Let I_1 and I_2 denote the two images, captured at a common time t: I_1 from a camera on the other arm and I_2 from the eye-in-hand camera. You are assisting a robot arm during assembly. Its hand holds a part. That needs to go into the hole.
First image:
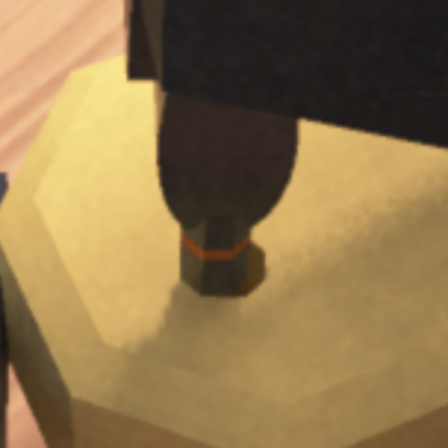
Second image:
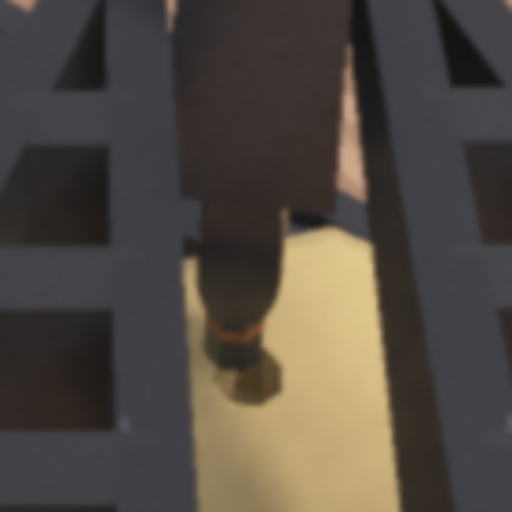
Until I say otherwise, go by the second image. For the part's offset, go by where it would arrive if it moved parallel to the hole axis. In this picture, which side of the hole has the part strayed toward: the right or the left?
It has strayed toward the left.
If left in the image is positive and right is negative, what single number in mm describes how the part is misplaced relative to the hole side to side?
+1.0 mm
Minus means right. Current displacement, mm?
1.0 mm
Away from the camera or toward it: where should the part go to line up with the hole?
Toward it
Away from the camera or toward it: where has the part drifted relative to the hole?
Away from it
